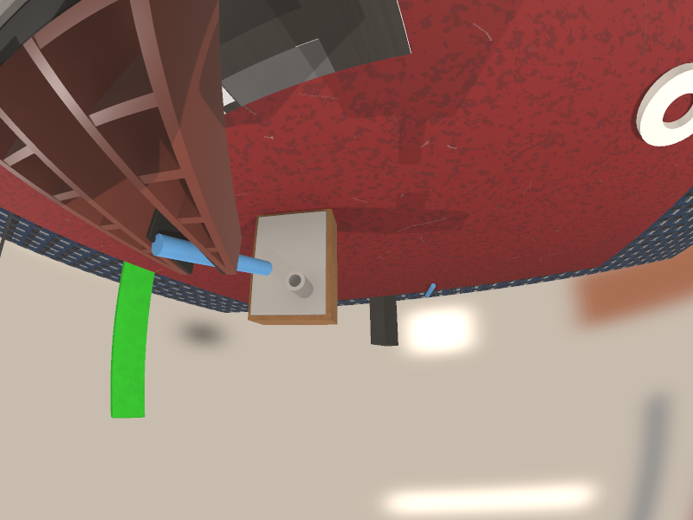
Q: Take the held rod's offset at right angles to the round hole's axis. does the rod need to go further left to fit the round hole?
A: no
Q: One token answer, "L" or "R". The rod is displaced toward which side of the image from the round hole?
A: L
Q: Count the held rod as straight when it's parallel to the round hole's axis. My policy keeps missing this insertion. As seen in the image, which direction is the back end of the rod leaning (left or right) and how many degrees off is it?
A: Left, 12 degrees
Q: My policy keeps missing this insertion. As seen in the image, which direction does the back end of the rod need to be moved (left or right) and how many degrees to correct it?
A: Right, 12 degrees
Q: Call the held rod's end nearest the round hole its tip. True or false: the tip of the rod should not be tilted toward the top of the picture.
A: True
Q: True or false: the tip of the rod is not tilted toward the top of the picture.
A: False
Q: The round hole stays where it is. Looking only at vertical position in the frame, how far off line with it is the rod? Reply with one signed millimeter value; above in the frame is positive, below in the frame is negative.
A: -1.5 mm
